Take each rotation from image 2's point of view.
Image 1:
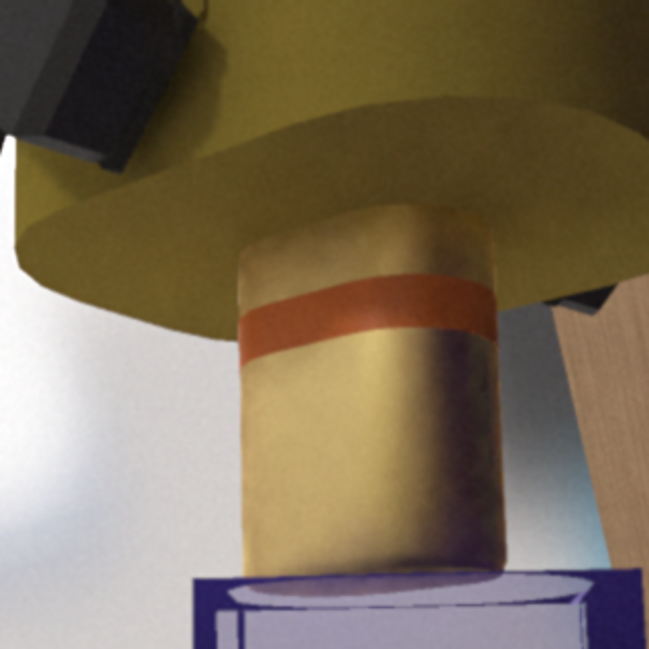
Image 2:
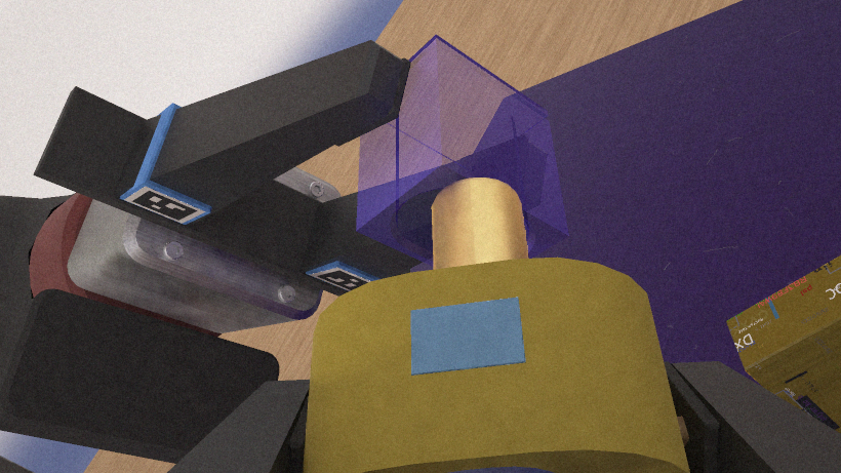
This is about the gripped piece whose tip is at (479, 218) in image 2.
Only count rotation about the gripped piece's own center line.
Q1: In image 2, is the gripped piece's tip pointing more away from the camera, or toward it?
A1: away
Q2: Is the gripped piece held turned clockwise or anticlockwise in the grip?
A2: anticlockwise
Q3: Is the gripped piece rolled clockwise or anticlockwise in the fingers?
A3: anticlockwise
